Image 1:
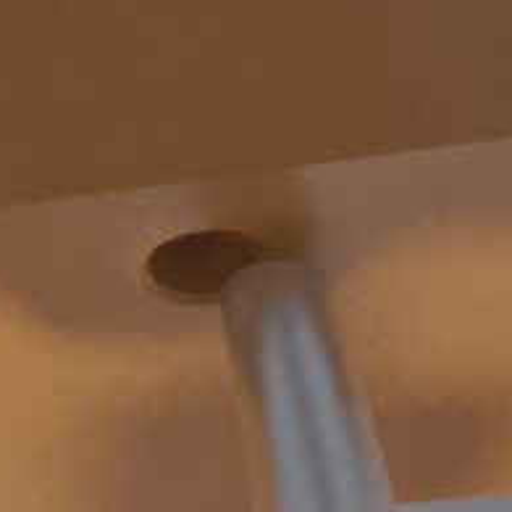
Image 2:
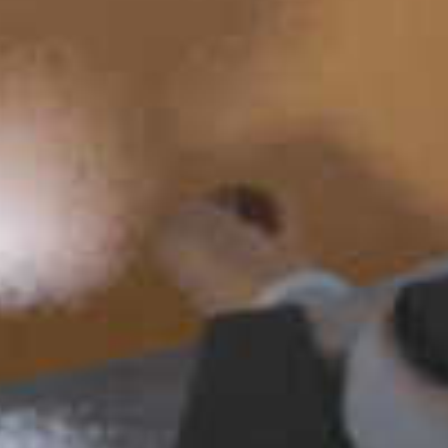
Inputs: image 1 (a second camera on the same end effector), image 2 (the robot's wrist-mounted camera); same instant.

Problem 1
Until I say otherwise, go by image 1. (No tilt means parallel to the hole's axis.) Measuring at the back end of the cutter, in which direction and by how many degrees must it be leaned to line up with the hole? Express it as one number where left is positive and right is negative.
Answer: -1.8°
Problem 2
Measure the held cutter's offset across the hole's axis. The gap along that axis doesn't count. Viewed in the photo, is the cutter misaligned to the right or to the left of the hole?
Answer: Right
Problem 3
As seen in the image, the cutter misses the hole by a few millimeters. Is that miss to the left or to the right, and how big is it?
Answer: To the right, 5.3 mm
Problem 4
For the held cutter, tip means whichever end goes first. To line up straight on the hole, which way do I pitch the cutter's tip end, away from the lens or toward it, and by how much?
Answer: Toward the lens, 5.3°
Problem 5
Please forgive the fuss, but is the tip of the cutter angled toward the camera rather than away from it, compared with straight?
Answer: No
